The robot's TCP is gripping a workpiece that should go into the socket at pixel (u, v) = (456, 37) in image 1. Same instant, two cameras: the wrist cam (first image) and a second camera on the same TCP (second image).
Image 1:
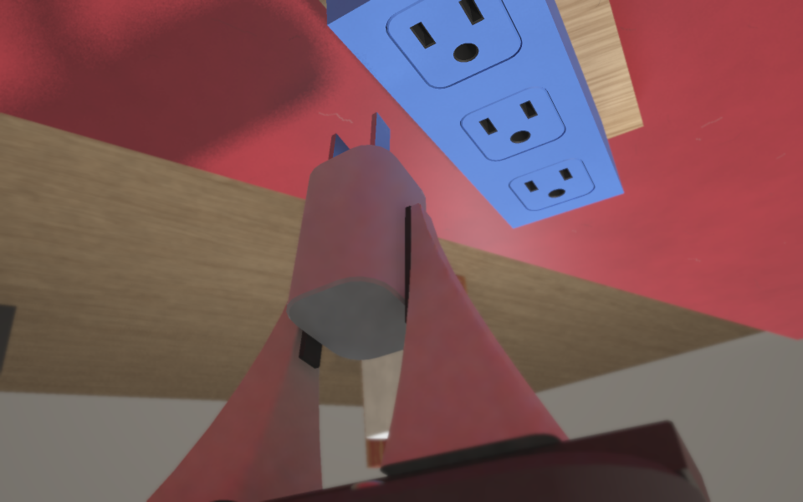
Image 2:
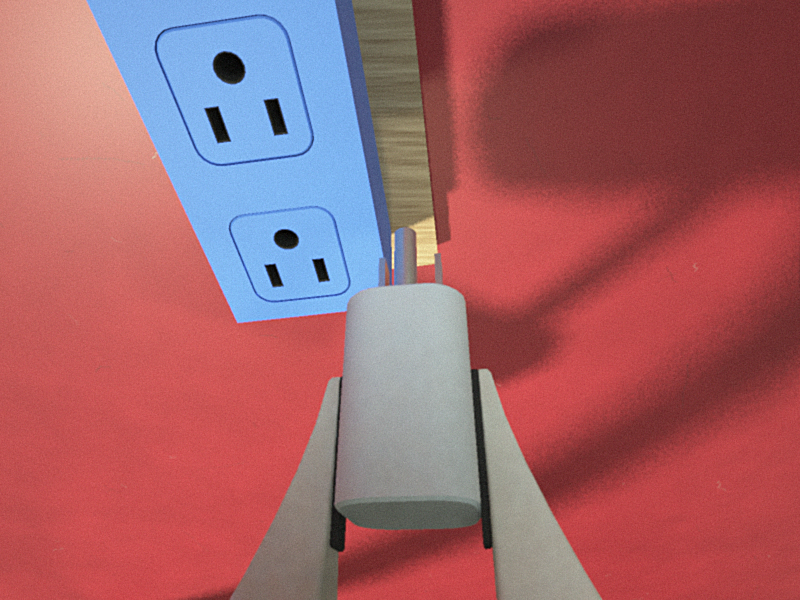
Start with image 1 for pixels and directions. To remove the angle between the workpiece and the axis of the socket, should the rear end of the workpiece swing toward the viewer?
no
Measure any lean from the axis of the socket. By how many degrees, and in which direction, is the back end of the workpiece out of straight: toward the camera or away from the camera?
16°, toward the camera
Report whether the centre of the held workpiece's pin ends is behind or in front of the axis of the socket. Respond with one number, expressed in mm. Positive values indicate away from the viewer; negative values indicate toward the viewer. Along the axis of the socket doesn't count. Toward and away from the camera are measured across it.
+20.2
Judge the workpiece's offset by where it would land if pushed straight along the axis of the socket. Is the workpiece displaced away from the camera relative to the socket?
Yes
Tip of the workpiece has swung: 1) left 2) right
2
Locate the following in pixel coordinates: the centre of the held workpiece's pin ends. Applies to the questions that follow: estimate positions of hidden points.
[371, 145]
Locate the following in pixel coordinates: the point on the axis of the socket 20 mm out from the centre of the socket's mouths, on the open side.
[467, 102]
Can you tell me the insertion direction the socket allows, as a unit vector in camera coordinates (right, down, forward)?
[-0.09, -0.90, 0.43]
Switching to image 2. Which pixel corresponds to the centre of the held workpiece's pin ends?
[408, 249]
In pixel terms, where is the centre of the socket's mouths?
[292, 257]
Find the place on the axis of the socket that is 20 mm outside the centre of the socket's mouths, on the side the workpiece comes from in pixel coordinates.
[281, 311]
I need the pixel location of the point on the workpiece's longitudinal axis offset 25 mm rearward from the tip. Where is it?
[409, 348]
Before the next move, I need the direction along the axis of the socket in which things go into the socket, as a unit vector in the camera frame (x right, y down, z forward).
[-0.02, -0.67, 0.74]
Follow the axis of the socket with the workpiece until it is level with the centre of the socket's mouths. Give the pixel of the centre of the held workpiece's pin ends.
[406, 216]
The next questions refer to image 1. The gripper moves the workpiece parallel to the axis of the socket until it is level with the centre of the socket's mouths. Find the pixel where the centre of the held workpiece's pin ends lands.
[368, 106]
